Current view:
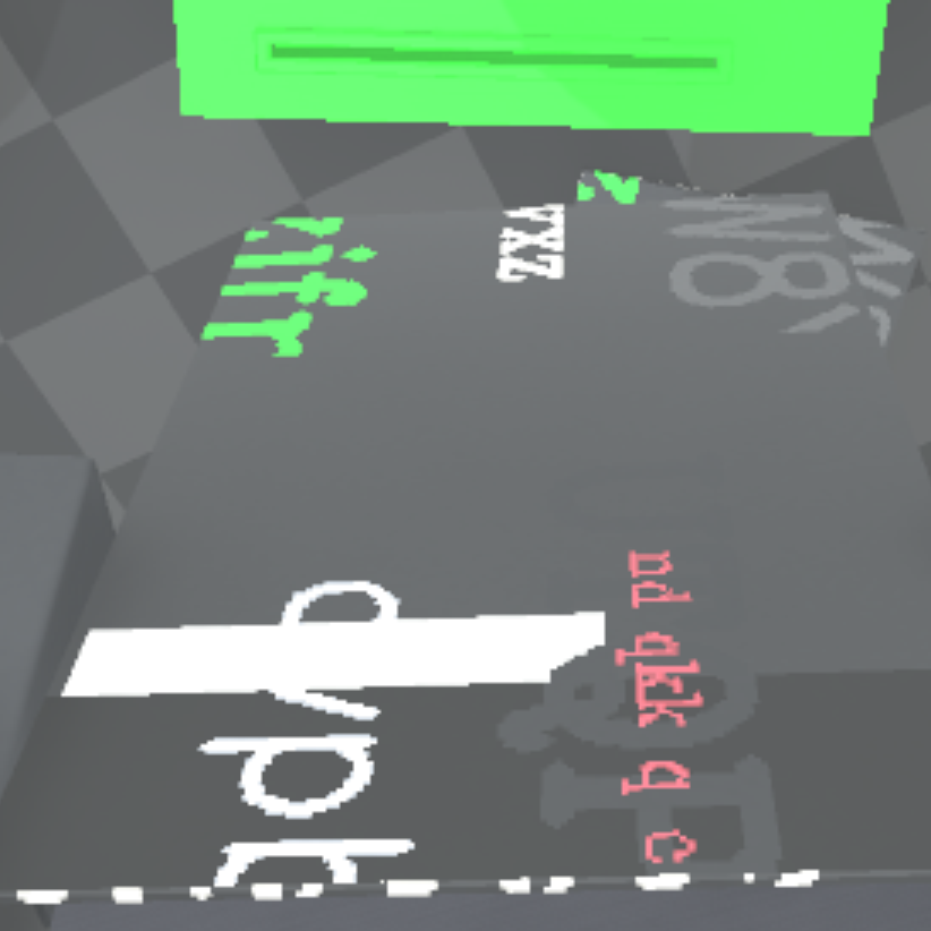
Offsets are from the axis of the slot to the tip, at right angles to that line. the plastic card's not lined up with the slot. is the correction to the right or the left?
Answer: to the left

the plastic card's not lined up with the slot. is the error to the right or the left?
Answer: to the right

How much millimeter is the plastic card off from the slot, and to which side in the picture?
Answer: 4.6 mm to the right

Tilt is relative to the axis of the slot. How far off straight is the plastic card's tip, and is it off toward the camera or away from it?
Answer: 2°, toward the camera

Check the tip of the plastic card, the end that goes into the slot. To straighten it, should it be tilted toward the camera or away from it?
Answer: Away from it

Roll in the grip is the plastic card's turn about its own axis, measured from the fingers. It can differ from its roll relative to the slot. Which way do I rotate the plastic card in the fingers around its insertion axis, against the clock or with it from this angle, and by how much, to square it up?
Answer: With the clock, 5°

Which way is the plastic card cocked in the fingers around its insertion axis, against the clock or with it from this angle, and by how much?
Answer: Against the clock, 5°

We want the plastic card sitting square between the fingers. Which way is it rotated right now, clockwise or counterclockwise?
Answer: Right now it's rotated counterclockwise, by 5°.

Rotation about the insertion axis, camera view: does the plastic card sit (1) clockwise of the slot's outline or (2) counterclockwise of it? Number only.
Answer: 2

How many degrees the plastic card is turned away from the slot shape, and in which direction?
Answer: 5° counterclockwise

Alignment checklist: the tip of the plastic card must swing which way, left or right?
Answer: left

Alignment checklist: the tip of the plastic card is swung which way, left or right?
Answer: right

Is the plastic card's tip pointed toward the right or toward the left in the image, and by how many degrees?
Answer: Toward the right, 2°
